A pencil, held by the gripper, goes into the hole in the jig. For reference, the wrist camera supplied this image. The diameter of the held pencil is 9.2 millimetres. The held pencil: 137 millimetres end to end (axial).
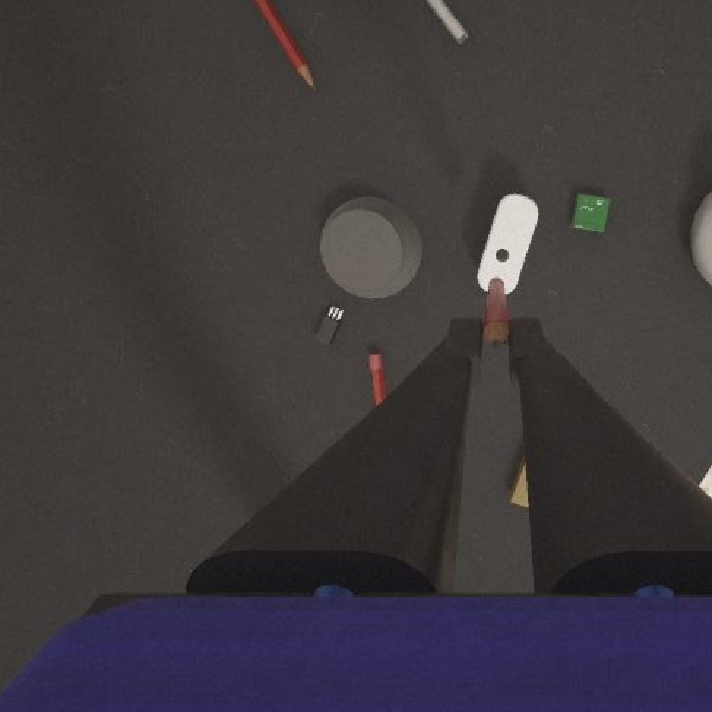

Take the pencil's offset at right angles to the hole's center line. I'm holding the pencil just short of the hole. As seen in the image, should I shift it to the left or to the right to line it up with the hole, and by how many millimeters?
To the right, 4 mm

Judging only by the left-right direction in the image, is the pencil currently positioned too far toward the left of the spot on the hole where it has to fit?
Yes

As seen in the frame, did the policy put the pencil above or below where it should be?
Below
